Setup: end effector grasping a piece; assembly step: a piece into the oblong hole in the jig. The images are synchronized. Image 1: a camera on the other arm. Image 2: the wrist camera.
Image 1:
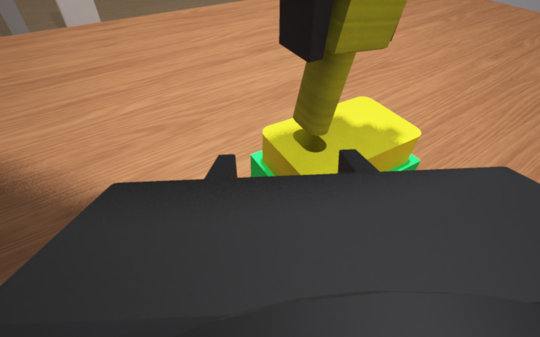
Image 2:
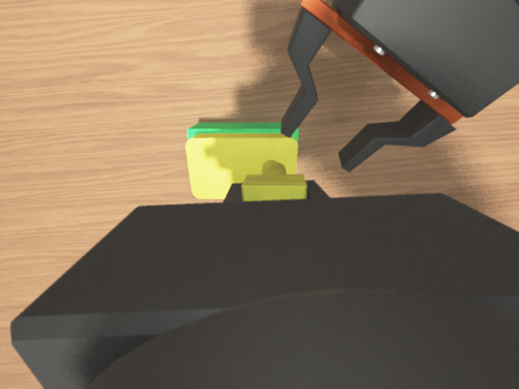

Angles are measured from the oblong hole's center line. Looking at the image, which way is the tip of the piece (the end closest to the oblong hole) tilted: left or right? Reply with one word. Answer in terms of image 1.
left
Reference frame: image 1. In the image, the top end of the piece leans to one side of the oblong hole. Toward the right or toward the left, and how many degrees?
Toward the right, 7°
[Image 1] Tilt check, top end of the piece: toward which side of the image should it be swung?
Left
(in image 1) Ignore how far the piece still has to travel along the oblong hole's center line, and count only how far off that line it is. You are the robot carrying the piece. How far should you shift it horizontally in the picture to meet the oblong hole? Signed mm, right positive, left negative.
+1 mm
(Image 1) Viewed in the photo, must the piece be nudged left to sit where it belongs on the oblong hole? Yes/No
No
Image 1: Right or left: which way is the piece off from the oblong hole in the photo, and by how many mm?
Left, 1 mm
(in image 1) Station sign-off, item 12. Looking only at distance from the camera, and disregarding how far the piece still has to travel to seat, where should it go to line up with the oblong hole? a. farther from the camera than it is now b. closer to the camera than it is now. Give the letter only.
a
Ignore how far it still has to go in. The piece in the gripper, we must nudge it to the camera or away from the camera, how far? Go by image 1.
Away from the camera, 4 mm.
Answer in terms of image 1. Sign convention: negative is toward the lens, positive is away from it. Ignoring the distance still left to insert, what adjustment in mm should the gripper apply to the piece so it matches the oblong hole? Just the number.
4
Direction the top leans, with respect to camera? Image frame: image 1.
Away from the camera.
